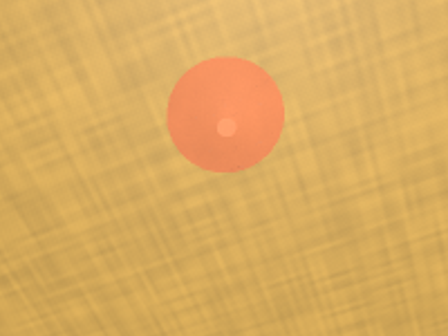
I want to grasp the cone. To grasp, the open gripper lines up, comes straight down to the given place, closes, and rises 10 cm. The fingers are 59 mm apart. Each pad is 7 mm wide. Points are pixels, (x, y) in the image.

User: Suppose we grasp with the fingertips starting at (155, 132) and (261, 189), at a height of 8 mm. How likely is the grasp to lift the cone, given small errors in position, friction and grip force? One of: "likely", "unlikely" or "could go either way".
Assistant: unlikely
